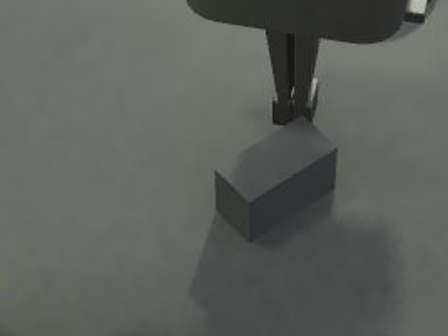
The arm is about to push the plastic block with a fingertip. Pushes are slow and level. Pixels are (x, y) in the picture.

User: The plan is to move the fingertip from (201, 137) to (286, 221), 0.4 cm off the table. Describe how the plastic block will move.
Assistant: It slides, and turns counterclockwise by about 40° (seen from above).
